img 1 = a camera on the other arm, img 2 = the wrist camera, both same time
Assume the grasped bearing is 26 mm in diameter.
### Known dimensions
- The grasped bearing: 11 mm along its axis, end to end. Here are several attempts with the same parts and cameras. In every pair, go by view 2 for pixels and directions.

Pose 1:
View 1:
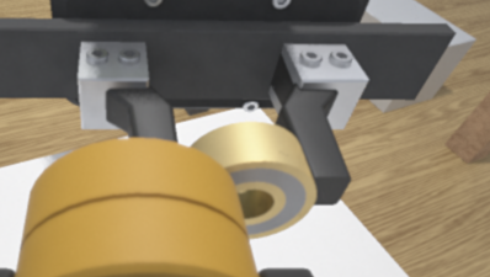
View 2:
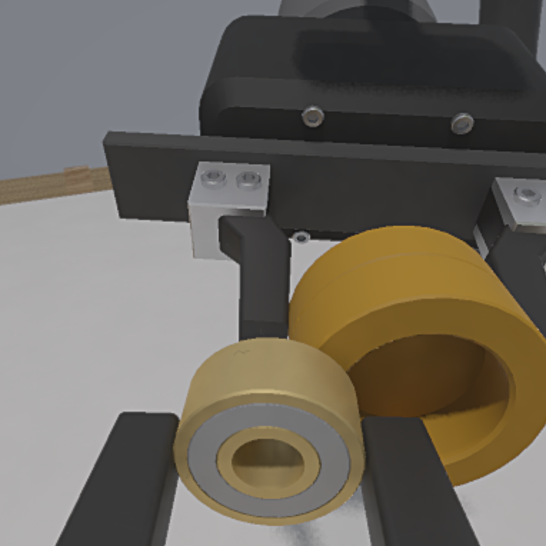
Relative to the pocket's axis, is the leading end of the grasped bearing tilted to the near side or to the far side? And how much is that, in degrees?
1° to the far side
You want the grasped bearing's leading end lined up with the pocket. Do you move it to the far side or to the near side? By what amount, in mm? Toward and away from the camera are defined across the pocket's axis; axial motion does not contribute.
5.1 mm to the far side
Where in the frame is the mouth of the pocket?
(422, 407)
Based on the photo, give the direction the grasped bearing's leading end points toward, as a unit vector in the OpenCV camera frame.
[0.06, -0.46, 0.89]

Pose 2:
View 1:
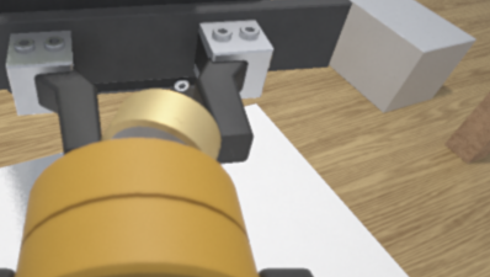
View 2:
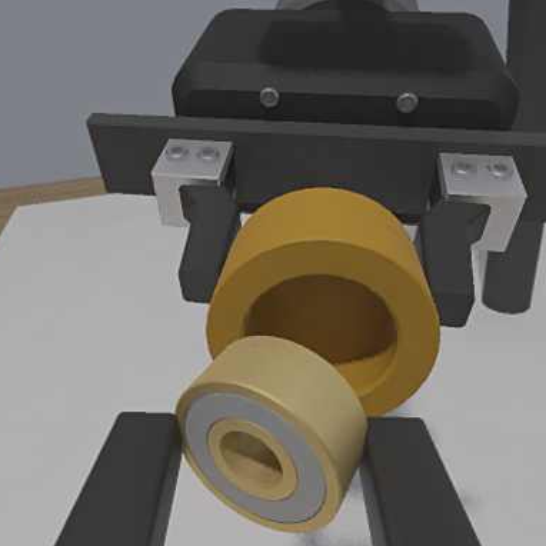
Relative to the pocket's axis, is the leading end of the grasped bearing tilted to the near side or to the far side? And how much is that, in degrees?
0°
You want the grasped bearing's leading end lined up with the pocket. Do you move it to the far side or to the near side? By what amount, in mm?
2.3 mm to the near side
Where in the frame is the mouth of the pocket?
(319, 343)
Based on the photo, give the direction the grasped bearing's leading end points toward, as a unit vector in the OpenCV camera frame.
[0.47, -0.40, 0.78]

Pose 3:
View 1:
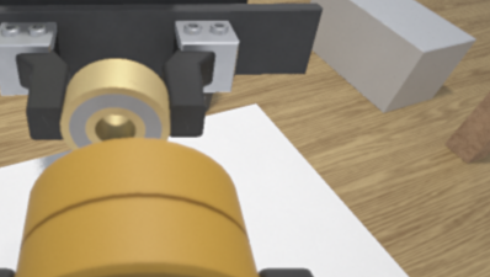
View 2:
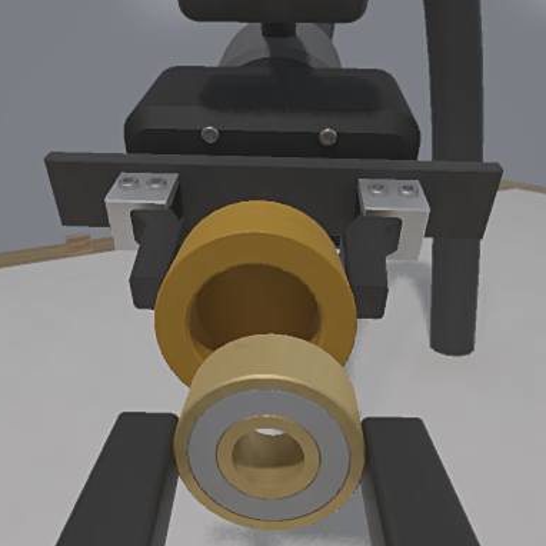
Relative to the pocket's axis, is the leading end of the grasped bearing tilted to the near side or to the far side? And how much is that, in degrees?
0°
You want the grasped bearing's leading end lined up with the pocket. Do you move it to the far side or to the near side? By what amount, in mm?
0.9 mm to the near side
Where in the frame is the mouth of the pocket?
(255, 327)
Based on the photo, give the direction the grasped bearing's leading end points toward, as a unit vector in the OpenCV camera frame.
[0.07, -0.34, 0.94]
